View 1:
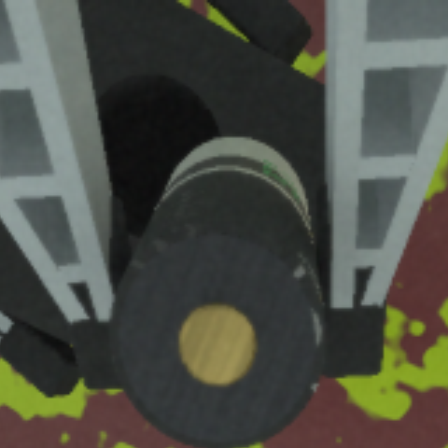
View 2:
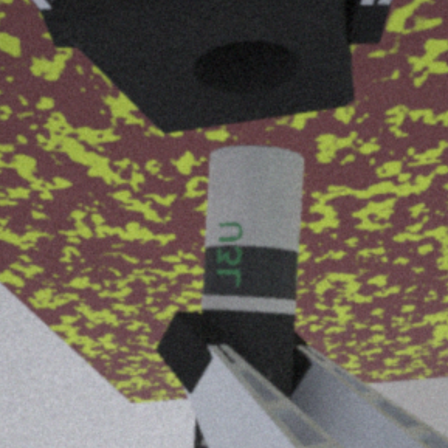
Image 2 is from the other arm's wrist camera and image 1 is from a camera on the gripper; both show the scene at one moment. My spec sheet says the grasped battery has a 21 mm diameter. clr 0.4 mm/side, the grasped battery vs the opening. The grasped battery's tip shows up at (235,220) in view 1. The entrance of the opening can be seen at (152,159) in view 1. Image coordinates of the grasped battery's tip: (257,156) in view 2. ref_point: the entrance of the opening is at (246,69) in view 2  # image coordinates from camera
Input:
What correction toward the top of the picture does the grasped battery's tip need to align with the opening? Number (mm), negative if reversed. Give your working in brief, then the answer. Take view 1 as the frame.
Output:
Tip at (235,220), opening at (152,159)
Gap along the axis ≈ 13.0 mm
Pushed straight in, it lands at (238,220)
Its miss has a component of 61.2 px toward the bottom of the picture
Scale that way ≈ 7.51 px/mm
Offset = 61.2 / 7.51 = 8.1 mm
Answer: 8.1

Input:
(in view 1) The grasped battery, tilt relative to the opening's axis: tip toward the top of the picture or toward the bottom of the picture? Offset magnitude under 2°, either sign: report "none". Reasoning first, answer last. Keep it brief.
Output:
Tip at (235,220)
50 mm back along its center line: (224,297)
If it were straight, that would be at (218,223)
The difference has a component of 74.5 px toward the bottom of the picture
At about 10.3 px/mm, that's 74.5 / 10.3 = 7.2 mm
Its rear end leans asin(7.2 / 50) = 8° that way, so its tip points toward the top of the picture
Answer: up

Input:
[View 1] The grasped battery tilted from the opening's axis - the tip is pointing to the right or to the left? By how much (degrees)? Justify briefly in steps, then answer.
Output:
Tip at (235,220)
50 mm back along its center line: (224,297)
If it were straight, that would be at (218,223)
The difference has a component of 4.5 px to the right
At about 9.25 px/mm, that's 4.5 / 9.25 = 0.5 mm
Its rear end leans asin(0.5 / 50) = 1° that way, so its tip points to the left
Answer: 1° left
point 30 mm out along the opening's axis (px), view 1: (129,149)
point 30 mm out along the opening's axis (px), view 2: (253,214)
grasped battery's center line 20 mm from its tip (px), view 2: (251,245)
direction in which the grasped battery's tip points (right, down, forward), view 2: [0.06, -1.00, -0.01]
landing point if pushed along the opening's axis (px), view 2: (254,100)
